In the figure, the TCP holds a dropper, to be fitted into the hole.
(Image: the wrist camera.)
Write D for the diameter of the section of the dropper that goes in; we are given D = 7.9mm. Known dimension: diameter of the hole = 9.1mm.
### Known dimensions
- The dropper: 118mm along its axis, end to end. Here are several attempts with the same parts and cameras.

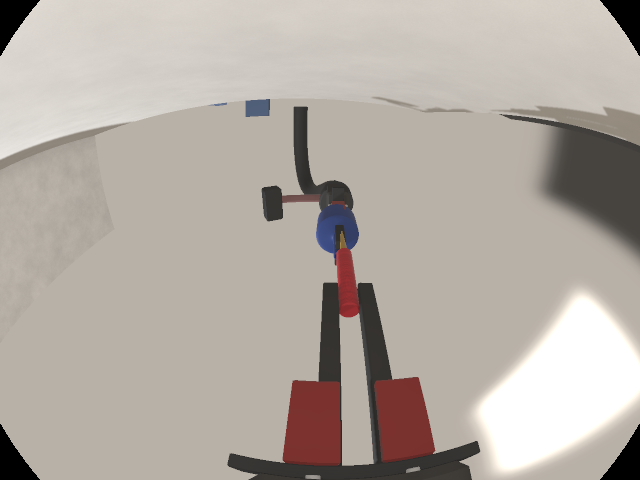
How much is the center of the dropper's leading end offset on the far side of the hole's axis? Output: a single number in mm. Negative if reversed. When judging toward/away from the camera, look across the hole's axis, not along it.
-31
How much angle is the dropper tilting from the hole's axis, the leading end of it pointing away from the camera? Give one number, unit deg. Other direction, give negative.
0
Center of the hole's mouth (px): [338, 256]
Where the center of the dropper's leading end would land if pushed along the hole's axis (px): [341, 231]

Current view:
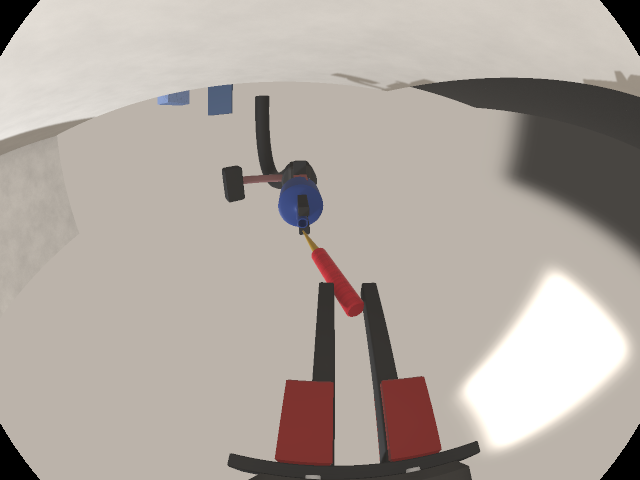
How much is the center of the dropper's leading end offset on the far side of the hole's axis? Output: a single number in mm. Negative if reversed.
5
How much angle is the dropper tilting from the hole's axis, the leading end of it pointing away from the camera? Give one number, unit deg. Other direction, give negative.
-2
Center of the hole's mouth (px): [302, 223]
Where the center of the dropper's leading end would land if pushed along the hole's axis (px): [302, 227]

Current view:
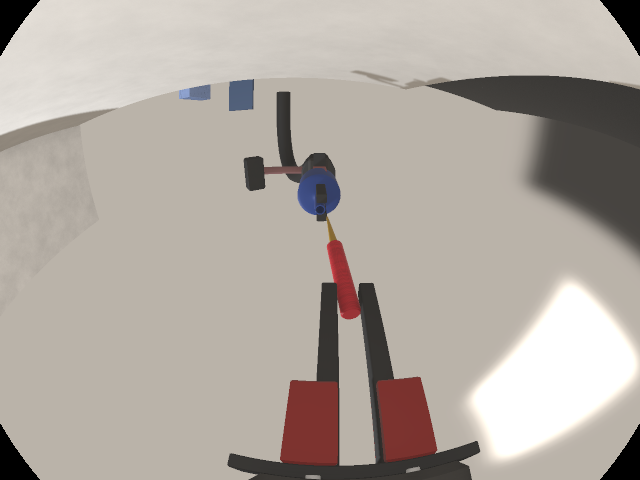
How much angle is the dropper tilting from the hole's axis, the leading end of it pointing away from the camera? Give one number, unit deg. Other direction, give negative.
-10
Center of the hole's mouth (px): [320, 209]
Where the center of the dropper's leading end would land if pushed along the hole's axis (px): [326, 209]

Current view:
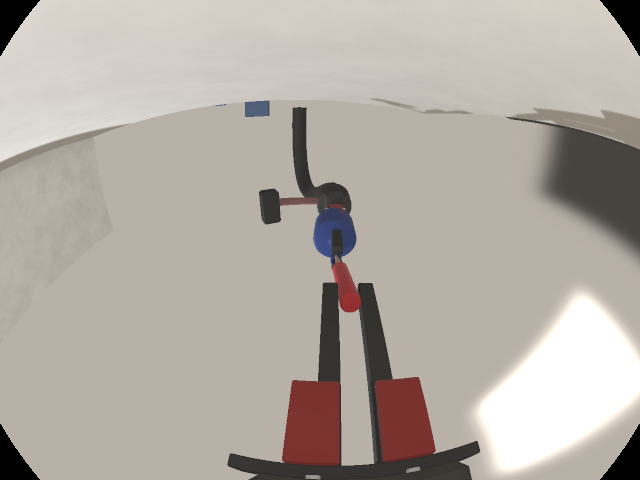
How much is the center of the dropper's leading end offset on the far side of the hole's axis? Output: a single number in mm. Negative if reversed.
-8
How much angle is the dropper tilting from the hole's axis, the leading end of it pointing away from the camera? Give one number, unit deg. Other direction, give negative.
16
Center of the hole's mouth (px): [335, 261]
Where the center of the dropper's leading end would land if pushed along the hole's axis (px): [335, 255]

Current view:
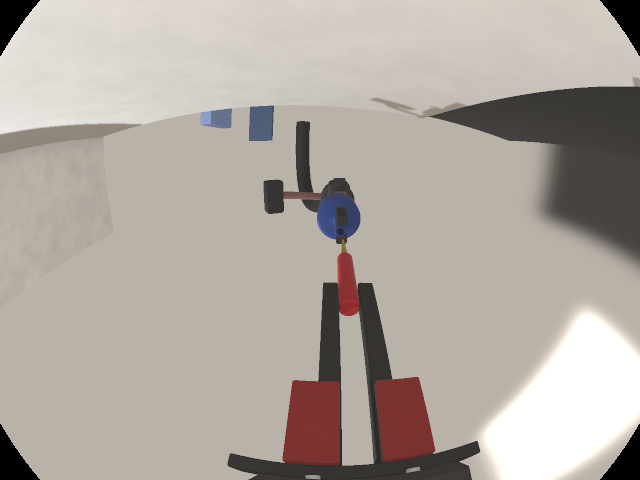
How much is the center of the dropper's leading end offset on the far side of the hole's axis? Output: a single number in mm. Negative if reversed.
8
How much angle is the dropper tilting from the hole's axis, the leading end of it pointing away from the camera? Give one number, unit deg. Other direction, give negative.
-2
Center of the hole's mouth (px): [340, 231]
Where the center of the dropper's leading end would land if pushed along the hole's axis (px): [342, 238]

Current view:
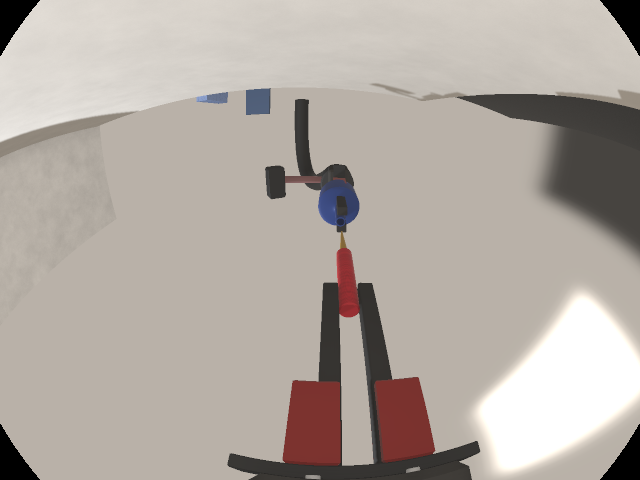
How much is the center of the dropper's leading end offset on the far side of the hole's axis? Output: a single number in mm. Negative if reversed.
0
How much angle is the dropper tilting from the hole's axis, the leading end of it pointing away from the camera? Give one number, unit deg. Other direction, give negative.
0
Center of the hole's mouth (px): [340, 221]
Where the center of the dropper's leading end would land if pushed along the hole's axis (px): [340, 221]

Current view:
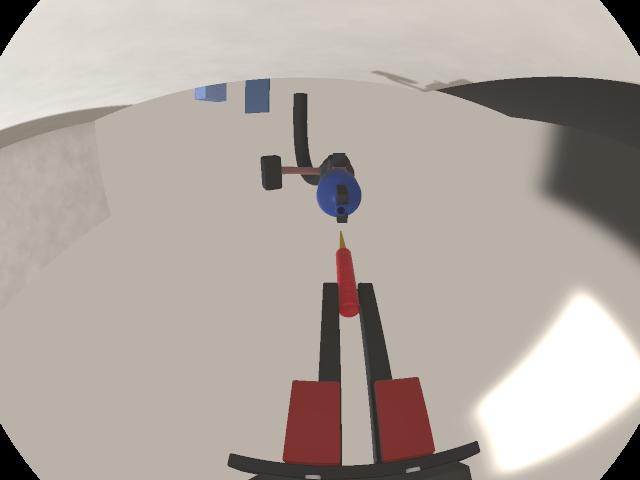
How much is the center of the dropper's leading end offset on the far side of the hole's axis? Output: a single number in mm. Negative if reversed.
21
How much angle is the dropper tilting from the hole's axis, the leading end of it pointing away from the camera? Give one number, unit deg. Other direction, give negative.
0
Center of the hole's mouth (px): [341, 210]
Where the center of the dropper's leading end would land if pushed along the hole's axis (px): [340, 229]

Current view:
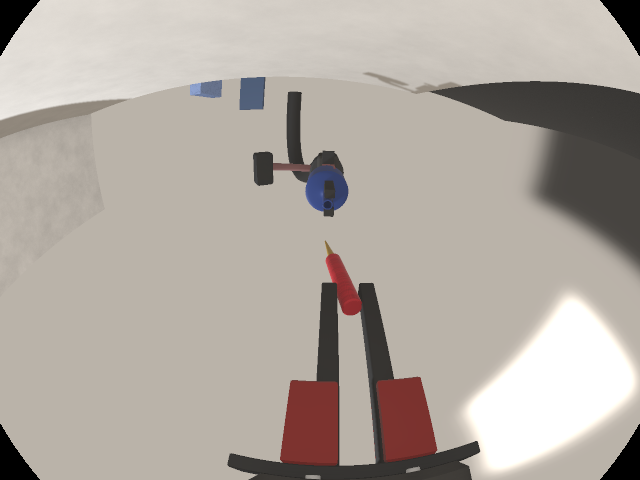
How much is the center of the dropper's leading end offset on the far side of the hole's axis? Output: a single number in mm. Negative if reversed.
33
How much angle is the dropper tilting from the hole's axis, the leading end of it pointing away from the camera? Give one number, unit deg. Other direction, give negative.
7
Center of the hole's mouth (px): [327, 204]
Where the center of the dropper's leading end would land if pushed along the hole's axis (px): [325, 231]
